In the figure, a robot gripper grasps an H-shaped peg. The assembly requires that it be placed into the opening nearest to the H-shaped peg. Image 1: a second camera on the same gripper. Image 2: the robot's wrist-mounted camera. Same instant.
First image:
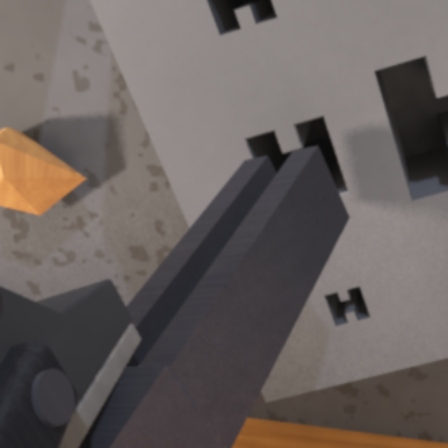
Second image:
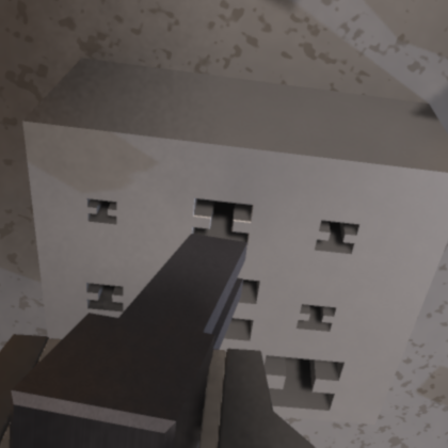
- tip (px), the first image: (297, 188)
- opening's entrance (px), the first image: (297, 165)
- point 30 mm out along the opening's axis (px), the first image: (277, 225)
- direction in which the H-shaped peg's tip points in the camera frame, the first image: [0.27, -0.59, 0.76]
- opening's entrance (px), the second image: (221, 224)
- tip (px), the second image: (216, 264)
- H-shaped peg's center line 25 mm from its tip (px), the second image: (189, 308)
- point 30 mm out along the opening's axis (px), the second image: (210, 305)
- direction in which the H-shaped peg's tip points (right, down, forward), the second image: [0.11, -0.17, 0.98]
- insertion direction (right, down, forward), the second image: [-0.01, -0.51, 0.86]
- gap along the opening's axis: 14.7 mm
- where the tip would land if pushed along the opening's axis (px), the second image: (221, 229)
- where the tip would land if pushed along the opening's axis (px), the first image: (305, 163)

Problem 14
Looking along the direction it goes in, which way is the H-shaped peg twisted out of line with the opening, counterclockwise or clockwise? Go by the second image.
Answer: It's twisted 2° counterclockwise out of line.

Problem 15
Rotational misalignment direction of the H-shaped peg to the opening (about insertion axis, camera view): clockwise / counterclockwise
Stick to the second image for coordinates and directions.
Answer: counterclockwise

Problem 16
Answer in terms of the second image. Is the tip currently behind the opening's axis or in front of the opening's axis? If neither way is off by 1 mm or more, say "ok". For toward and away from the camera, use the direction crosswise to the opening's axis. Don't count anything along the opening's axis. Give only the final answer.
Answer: behind

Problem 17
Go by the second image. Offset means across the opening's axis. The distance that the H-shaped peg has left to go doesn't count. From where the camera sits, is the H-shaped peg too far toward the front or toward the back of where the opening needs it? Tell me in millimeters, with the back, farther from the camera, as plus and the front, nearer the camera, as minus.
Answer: +1.6 mm

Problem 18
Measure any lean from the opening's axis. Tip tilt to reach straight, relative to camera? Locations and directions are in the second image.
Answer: 19° toward the camera.

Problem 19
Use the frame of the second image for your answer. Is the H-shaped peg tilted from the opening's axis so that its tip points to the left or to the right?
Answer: right

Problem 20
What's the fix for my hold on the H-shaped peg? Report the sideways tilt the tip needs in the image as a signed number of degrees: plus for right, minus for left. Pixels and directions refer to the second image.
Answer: -10°
